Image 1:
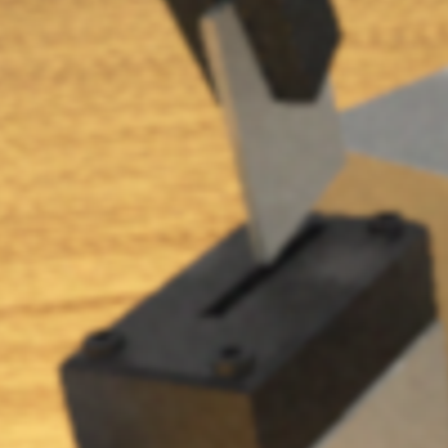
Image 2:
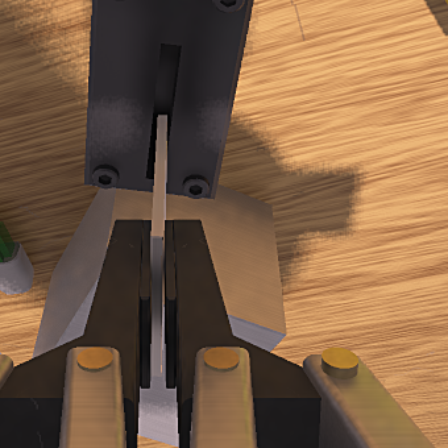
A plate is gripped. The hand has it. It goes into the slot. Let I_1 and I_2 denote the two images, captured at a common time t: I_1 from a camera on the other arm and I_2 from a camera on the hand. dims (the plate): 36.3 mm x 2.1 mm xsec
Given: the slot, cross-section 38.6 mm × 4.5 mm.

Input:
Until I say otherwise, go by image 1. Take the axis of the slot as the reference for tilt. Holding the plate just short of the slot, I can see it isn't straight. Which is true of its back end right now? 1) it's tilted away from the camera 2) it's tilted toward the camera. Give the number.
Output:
2
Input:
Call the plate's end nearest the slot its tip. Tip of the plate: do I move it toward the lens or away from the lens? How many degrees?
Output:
Toward the lens, 4°
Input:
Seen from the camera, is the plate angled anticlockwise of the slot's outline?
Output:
Yes
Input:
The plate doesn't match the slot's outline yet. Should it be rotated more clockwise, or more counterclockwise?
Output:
It should be rotated more clockwise.
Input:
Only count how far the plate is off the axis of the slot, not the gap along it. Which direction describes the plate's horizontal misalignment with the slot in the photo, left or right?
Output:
Right
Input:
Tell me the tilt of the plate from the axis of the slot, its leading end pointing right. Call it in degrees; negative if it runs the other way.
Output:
4
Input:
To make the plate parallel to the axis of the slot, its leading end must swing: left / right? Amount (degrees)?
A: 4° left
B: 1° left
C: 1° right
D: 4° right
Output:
A
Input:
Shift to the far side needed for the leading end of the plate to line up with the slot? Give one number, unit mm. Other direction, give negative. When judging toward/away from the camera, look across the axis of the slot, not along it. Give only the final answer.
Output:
-15
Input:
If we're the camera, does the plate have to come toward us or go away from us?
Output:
toward us
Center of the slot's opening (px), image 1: [268, 267]
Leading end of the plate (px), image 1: [304, 211]
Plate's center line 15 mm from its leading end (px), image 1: [287, 129]
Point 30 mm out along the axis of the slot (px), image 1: [241, 87]
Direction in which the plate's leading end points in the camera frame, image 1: [0.13, 0.80, 0.58]
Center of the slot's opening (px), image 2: [162, 116]
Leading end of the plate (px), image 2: [162, 179]
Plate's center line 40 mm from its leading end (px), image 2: [156, 308]
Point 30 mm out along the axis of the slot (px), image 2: [154, 209]
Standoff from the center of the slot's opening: 3 mm
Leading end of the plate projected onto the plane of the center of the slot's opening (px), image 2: [162, 171]
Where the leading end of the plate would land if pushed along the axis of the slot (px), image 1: [306, 228]
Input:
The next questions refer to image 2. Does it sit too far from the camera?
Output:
Yes.
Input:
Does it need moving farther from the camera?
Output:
No.
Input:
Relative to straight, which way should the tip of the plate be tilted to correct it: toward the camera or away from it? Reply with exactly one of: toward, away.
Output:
toward
